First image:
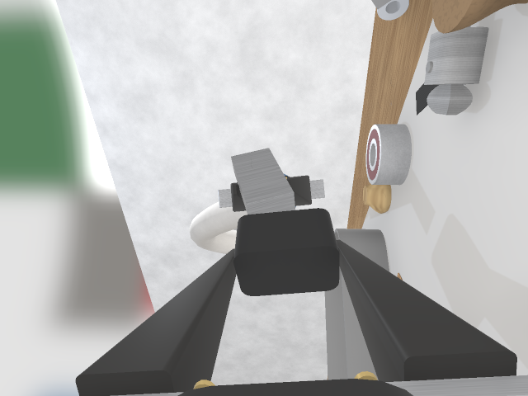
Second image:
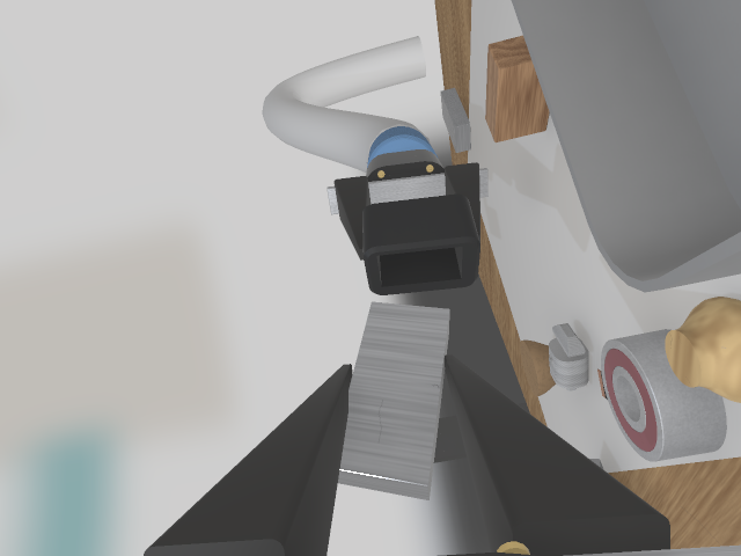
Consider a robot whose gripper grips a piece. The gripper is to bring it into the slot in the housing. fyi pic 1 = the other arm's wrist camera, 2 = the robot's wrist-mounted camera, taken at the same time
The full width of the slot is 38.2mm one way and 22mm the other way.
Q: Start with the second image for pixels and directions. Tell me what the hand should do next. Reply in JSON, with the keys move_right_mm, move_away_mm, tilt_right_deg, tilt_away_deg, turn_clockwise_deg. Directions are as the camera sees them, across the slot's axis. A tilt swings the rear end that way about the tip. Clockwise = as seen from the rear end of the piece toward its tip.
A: {"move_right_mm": 6.8, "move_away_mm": 0.4, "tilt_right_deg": 14, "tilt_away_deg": 1, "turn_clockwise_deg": 0}

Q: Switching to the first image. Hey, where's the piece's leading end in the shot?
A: (271, 207)

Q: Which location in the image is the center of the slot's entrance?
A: (283, 234)

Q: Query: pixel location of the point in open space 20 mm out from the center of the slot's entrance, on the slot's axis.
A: (282, 213)

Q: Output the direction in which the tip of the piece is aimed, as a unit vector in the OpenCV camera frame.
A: [0.23, 0.55, -0.80]

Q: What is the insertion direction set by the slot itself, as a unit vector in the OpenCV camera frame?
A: [-0.01, 0.60, -0.80]

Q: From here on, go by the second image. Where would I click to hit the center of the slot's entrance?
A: (420, 267)

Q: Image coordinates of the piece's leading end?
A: (411, 316)

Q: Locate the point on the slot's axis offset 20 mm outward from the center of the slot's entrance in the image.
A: (425, 301)

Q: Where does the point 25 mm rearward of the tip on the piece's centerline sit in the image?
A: (401, 368)

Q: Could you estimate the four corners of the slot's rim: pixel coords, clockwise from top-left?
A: (376, 255), (462, 246), (461, 278), (381, 287)

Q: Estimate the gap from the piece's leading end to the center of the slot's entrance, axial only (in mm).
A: 27.1

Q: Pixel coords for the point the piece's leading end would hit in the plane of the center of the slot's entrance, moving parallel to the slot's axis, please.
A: (405, 268)

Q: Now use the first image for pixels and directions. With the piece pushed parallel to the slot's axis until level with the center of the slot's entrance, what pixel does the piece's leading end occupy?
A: (272, 235)

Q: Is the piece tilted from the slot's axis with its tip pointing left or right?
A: right

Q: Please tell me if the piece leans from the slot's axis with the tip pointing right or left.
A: right
